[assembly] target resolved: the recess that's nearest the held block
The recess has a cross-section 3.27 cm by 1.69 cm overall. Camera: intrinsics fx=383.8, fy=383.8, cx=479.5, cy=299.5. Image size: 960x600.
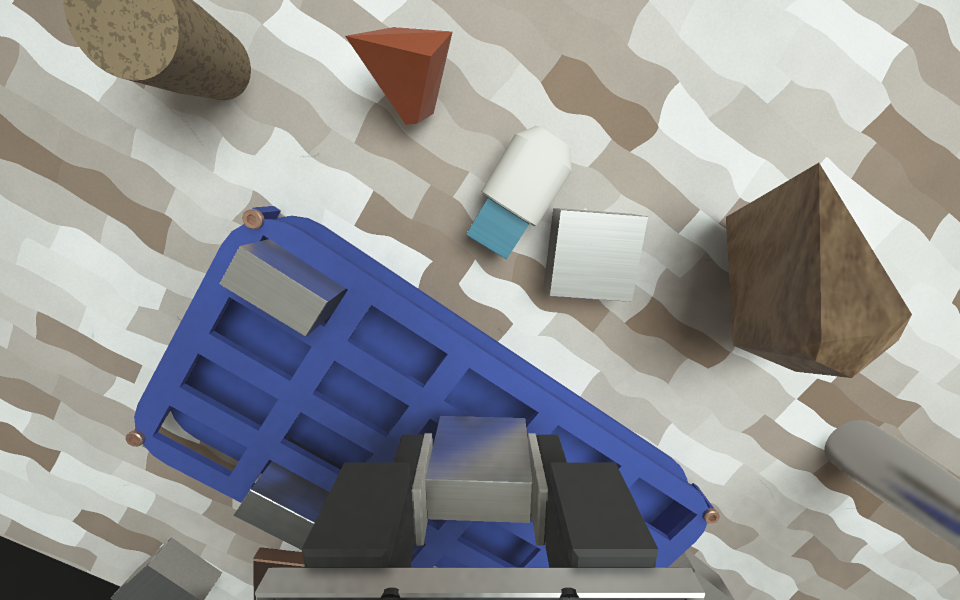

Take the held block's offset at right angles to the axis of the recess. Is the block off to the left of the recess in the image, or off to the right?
It's off to the left.
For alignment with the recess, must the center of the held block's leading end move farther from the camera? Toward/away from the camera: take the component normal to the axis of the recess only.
no
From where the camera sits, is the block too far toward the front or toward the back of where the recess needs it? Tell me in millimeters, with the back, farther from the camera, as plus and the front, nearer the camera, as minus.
+5.2 mm
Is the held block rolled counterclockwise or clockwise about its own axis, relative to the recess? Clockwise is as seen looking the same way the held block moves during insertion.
counterclockwise
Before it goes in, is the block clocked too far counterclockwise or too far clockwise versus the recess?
counterclockwise
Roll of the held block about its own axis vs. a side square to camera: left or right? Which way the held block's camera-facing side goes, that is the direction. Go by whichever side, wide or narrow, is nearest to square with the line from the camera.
left
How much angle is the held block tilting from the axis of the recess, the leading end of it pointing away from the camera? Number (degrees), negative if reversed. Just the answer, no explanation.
-1
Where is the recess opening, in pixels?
(491, 406)
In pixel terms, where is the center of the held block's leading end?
(482, 433)
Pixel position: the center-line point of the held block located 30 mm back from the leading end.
(478, 499)
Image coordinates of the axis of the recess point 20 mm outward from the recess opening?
(493, 439)
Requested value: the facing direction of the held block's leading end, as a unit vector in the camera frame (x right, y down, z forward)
[0.04, -0.30, 0.95]
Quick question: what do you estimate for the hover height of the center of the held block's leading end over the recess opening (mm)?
9.4 mm
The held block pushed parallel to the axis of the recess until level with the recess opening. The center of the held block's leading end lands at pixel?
(482, 418)
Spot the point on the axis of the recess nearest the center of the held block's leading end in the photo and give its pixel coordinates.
(492, 420)
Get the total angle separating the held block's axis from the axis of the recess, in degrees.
3 degrees
